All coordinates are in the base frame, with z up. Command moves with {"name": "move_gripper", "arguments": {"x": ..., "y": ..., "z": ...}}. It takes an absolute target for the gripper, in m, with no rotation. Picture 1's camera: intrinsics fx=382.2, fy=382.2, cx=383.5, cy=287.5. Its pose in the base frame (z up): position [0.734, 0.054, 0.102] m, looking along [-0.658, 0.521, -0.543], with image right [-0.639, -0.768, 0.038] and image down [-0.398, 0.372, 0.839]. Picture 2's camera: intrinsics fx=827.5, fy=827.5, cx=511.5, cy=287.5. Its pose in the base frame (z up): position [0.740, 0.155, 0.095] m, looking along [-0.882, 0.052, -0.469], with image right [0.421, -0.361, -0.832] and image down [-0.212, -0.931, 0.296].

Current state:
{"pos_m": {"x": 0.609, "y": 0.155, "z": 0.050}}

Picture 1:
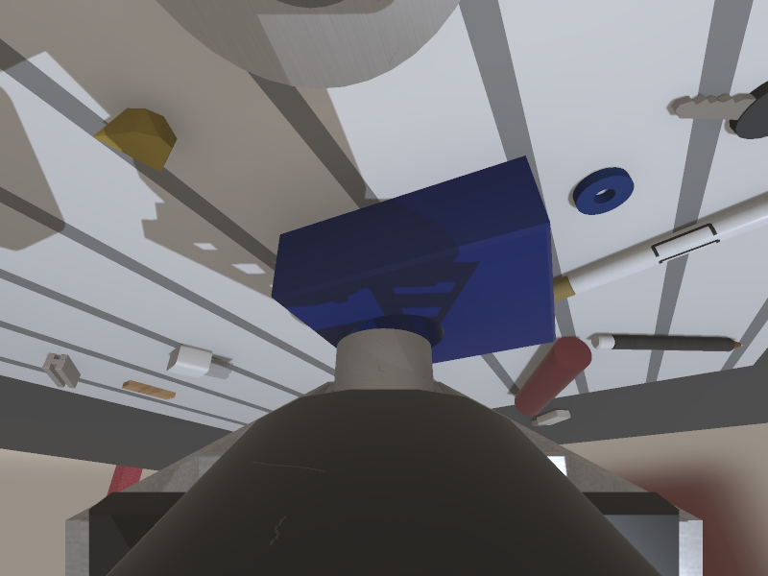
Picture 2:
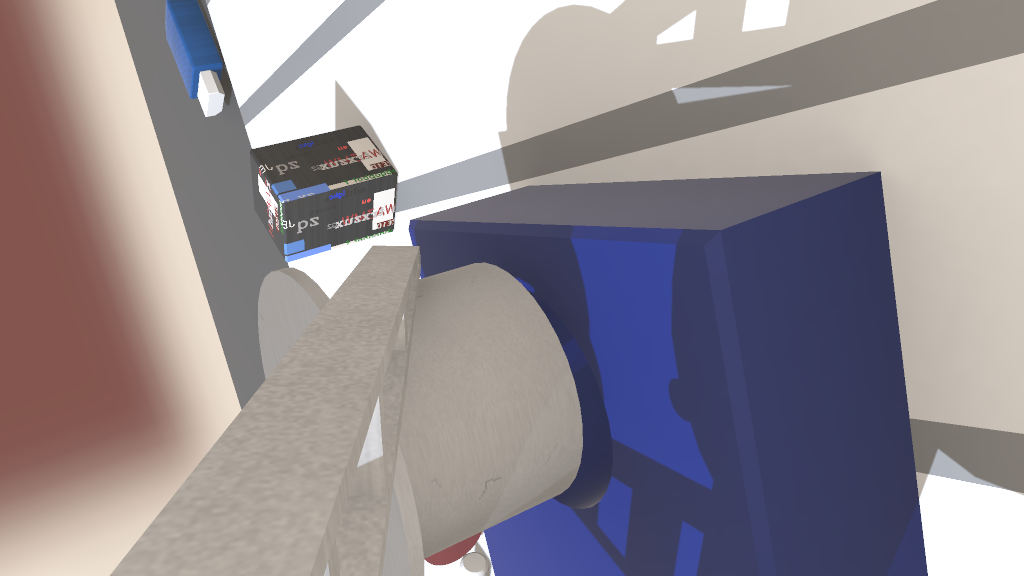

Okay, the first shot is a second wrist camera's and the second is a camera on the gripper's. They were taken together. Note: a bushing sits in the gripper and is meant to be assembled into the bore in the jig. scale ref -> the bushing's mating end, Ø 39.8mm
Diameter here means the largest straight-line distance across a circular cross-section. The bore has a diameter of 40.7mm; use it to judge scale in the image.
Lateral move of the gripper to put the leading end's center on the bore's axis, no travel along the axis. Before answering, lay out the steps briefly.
Now at {"x": 0.609, "y": 0.155, "z": 0.050}
Move by {"x": -0.004, "y": -0.005, "z": 0.000}
x: 0.609 - 0.004 = 0.605
y: 0.155 - 0.005 = 0.150
z: 0.050 + 0.000 = 0.050
So: {"name": "move_gripper", "arguments": {"x": 0.605, "y": 0.150, "z": 0.050}}
